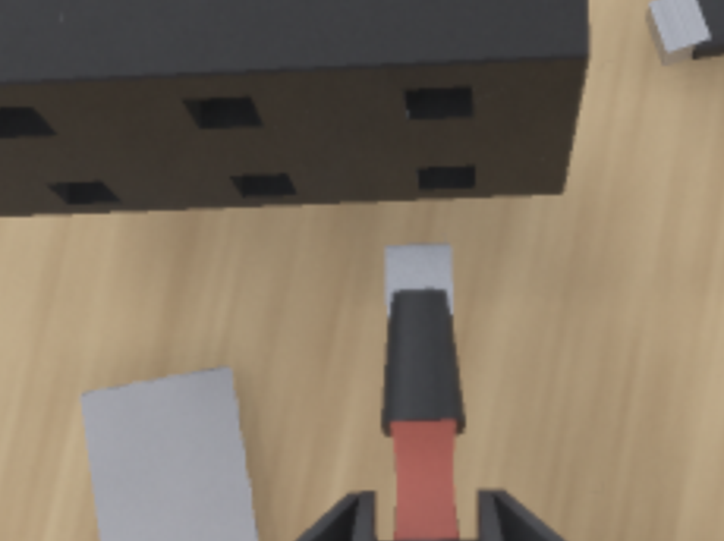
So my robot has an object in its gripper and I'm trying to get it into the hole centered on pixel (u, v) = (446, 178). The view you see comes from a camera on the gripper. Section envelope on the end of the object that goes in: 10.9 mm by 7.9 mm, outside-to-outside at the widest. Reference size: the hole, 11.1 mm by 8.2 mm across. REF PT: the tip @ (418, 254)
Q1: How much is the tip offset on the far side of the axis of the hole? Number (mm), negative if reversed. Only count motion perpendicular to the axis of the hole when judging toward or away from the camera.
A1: -22.6
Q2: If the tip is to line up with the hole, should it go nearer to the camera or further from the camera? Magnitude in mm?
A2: Further, 22.6 mm
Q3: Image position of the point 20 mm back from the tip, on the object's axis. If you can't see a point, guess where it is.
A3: (423, 414)
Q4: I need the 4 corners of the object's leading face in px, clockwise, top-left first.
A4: (386, 245), (449, 243), (448, 262), (388, 264)
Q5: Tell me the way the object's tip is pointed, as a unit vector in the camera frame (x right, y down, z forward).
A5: [-0.03, -0.99, 0.16]
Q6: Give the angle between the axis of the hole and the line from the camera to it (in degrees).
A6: 74°
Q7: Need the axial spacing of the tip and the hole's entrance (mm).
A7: 16.2 mm
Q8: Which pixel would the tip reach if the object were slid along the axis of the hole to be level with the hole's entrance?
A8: (414, 128)
